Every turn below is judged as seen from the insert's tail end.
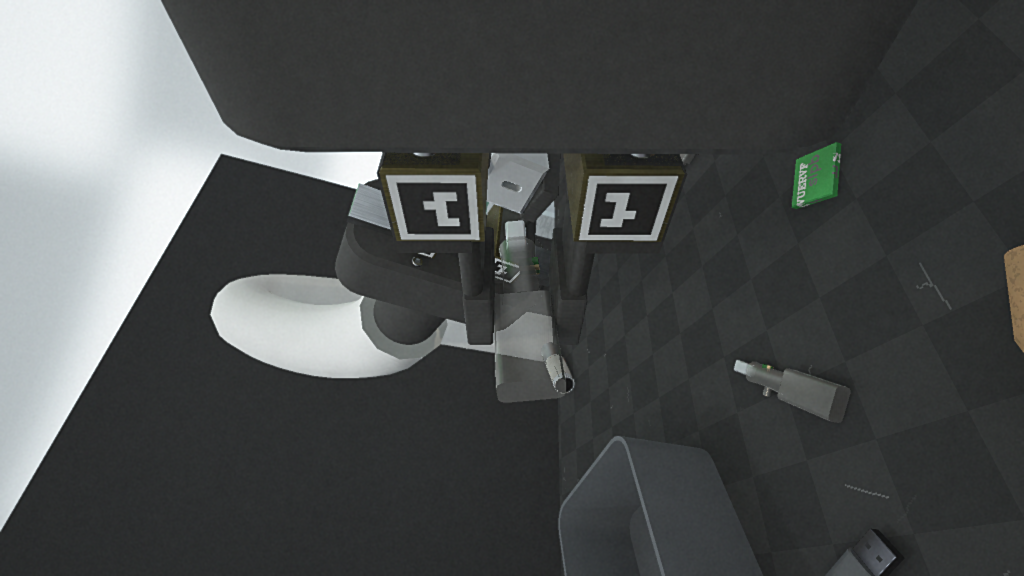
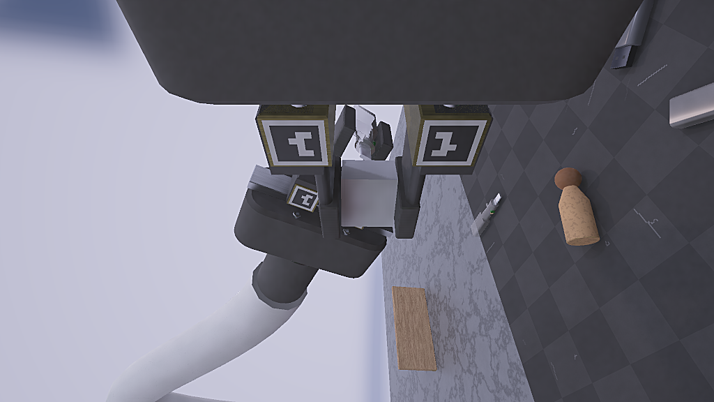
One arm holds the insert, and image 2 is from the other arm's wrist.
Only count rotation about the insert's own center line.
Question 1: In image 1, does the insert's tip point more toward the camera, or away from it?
Away
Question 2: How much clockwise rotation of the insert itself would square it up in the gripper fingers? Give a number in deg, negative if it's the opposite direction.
4
